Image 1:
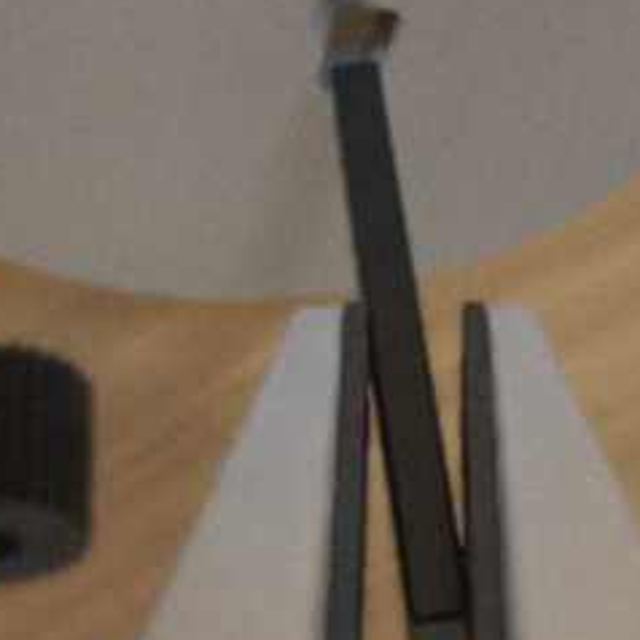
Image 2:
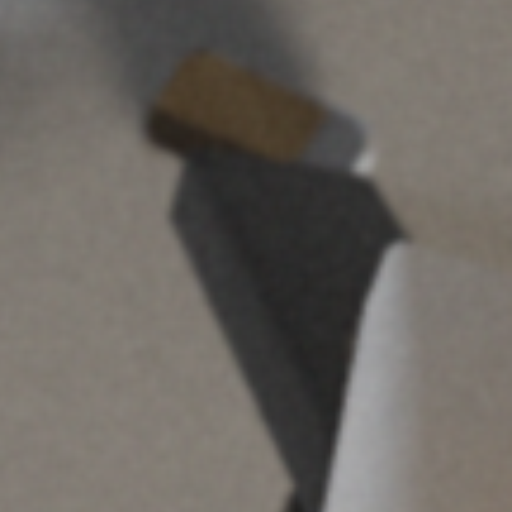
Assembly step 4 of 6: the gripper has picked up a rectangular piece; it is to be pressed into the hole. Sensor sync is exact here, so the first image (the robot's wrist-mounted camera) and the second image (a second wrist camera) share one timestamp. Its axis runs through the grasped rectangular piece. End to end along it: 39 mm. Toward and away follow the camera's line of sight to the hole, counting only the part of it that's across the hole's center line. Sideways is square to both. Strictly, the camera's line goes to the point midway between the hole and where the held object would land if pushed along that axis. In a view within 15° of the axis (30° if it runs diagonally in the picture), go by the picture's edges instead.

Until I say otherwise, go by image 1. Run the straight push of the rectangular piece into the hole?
Not yet. Turn the rectangular piece 15 deg clockwise, as seen from its tail end. Then push it straight in.

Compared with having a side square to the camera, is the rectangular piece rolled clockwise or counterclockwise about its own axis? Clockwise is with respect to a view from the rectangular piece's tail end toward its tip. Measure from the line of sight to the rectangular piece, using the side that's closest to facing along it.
clockwise
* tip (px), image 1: (355, 94)
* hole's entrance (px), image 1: (357, 55)
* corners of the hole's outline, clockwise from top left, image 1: (339, 7), (402, 13), (374, 99), (314, 94)
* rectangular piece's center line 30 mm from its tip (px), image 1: (417, 492)
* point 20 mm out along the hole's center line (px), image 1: (388, 287)
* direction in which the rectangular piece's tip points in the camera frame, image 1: [-0.14, -0.81, 0.57]
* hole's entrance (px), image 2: (260, 139)
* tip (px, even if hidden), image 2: (269, 195)
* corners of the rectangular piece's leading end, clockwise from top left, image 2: (193, 152), (360, 179), (343, 236), (176, 212)
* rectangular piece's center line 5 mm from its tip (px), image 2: (302, 255)
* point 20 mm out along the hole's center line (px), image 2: (389, 403)
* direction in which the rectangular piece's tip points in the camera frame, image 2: [-0.31, -0.39, 0.87]
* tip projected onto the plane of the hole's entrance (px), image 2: (247, 149)
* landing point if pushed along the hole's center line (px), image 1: (350, 52)
